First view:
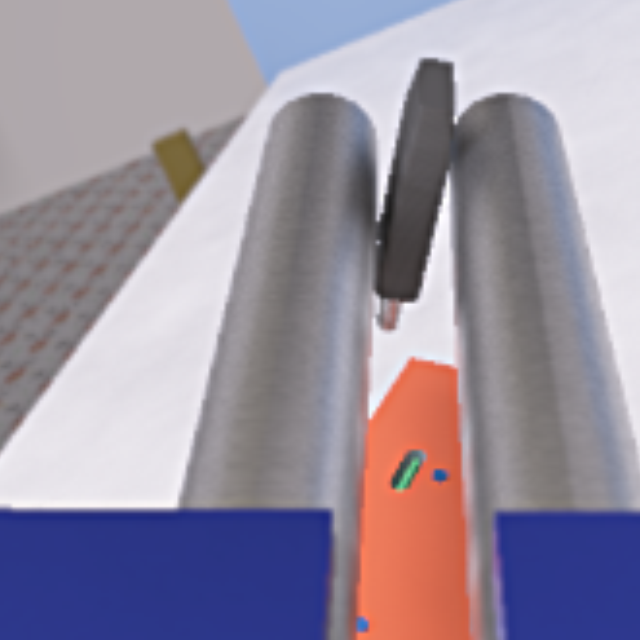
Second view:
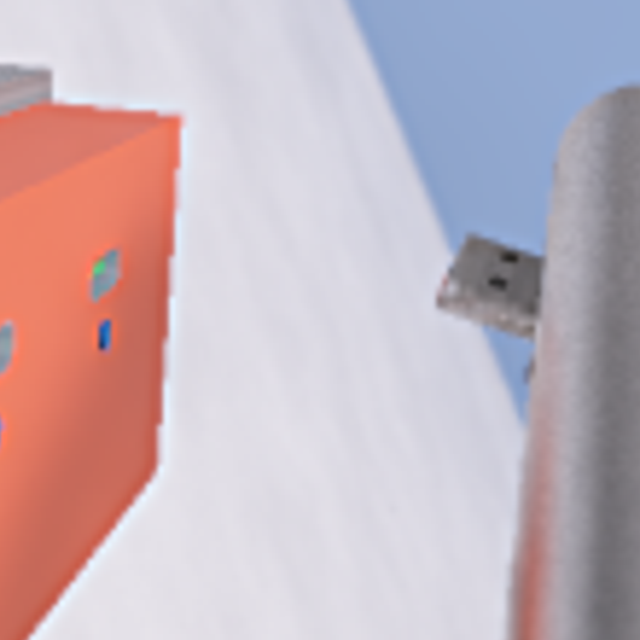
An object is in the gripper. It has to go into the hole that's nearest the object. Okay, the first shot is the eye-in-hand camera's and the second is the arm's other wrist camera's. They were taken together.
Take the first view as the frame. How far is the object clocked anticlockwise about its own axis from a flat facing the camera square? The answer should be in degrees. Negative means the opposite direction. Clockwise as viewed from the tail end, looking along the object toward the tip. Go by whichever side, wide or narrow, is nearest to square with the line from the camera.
+6
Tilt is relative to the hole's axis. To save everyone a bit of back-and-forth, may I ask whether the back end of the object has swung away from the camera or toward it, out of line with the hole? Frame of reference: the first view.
Toward
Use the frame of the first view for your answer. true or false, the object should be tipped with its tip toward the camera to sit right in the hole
true
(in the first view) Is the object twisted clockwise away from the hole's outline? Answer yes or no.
No
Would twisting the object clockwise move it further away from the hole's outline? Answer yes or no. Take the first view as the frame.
No
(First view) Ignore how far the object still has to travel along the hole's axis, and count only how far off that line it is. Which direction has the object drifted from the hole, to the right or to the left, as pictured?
It has drifted to the left.
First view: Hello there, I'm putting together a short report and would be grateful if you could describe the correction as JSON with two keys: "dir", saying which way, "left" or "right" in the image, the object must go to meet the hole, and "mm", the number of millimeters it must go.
{"dir": "right", "mm": 2.5}
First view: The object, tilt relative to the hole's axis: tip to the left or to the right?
Left
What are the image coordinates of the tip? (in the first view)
(387, 310)
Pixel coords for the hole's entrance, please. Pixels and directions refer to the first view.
(408, 469)
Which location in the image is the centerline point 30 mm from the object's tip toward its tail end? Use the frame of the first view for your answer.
(433, 99)
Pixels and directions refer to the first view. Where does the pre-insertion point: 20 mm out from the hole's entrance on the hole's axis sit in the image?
(408, 330)
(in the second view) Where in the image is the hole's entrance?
(105, 273)
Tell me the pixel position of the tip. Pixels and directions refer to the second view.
(451, 269)
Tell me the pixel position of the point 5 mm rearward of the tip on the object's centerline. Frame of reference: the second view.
(523, 294)
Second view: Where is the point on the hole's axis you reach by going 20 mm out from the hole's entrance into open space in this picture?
(410, 302)
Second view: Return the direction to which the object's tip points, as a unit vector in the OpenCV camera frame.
[-0.95, -0.32, 0.02]
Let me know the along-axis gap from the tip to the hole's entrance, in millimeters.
22.5 mm
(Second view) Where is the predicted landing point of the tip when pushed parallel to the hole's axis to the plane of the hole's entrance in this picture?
(106, 236)
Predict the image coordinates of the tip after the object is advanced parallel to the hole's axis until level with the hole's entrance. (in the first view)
(387, 466)
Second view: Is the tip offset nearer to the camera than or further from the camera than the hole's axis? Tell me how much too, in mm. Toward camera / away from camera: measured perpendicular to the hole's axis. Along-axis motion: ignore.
Nearer, 0.9 mm
